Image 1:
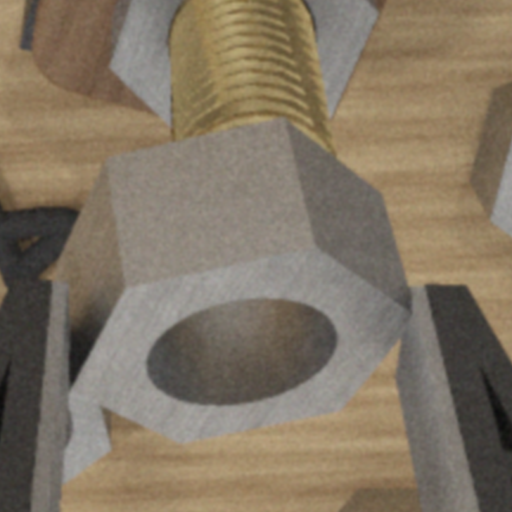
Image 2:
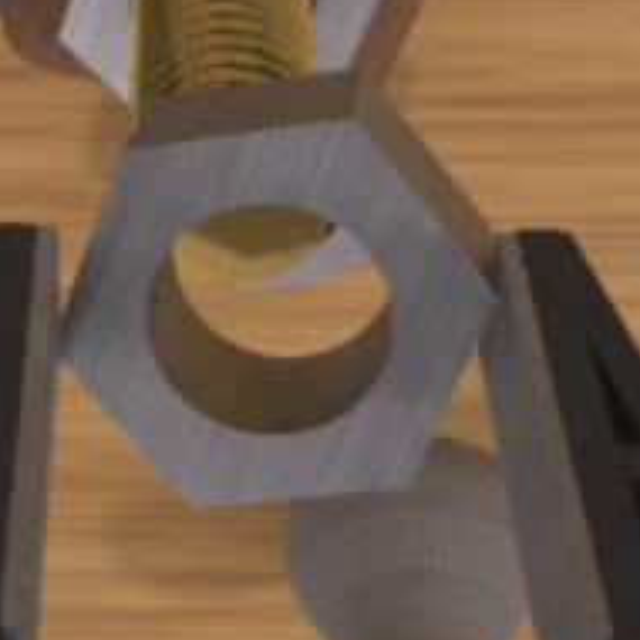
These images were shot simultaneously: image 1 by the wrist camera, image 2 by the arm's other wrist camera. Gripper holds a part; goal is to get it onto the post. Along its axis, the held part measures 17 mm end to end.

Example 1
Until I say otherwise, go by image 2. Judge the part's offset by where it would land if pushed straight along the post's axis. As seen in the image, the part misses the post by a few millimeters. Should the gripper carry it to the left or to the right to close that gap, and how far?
To the left, 4.8 mm
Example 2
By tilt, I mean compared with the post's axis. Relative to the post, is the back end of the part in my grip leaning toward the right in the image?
No
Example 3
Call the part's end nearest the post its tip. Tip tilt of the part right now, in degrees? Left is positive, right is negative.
-6°
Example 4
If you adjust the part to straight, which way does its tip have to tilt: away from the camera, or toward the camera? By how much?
Toward the camera, 18 degrees
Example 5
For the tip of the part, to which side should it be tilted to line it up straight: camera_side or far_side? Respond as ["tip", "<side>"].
["tip", "camera_side"]
